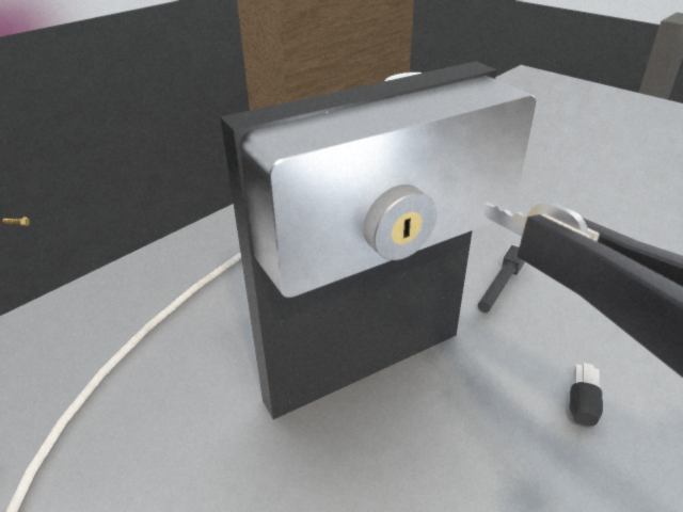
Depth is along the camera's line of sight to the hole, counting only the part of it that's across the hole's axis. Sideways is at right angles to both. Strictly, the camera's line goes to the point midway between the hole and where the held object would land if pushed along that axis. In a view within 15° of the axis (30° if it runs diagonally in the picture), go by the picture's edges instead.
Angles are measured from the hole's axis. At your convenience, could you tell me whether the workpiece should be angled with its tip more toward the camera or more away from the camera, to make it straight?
Toward
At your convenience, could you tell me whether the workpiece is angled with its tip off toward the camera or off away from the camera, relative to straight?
Away
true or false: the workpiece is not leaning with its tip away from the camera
false
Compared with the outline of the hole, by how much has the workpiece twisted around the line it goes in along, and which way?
Clockwise, 11°.
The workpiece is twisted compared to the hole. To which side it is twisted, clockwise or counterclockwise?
Clockwise
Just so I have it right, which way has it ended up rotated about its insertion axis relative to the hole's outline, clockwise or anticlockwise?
Clockwise
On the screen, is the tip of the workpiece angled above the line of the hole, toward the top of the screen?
No
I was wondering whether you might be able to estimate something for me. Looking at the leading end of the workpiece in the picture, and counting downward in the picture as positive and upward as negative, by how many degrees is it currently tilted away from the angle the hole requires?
+5°
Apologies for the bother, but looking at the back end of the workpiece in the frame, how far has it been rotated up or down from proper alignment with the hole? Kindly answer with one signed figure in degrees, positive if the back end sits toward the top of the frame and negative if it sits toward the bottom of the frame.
+5°
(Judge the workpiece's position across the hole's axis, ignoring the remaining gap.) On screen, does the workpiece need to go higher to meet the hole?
No
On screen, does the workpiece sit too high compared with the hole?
Yes
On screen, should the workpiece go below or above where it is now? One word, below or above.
below
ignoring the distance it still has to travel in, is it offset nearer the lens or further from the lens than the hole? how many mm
further from the lens, 27.0 mm
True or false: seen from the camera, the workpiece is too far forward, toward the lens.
False
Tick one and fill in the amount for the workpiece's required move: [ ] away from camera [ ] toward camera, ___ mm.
Toward camera, 27.0 mm
